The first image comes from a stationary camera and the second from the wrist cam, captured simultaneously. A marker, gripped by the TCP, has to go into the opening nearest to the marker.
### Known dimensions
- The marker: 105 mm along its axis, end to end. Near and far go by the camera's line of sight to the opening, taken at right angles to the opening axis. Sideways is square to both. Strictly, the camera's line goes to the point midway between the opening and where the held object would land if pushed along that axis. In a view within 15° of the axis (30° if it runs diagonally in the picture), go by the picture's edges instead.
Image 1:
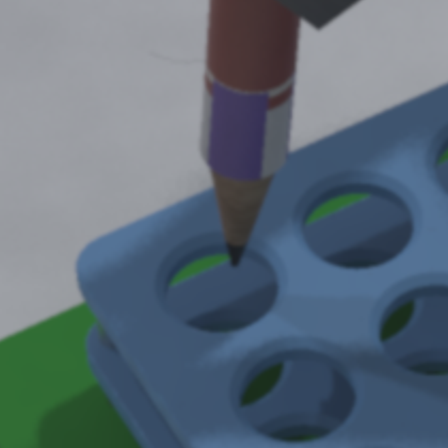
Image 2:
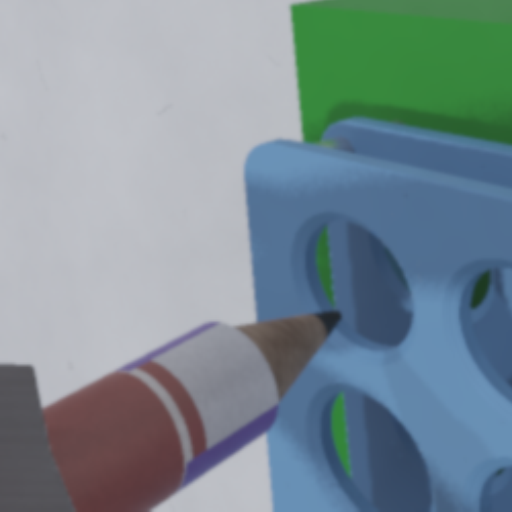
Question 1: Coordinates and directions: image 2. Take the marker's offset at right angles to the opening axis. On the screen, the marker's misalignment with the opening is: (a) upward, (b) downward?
(b) downward
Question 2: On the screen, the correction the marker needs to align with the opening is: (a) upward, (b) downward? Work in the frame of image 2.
(a) upward
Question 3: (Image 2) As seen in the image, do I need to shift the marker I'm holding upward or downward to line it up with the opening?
upward
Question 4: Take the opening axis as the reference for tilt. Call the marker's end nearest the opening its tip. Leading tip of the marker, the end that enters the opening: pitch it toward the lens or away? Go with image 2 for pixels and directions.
Toward the lens
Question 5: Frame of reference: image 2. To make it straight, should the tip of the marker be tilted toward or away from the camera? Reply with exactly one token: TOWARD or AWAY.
TOWARD
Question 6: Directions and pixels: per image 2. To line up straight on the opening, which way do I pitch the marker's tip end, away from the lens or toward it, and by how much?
Toward the lens, 6°
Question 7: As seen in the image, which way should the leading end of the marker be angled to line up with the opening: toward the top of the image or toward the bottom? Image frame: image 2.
bottom
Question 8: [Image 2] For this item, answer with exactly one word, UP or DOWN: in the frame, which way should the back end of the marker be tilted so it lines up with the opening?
UP
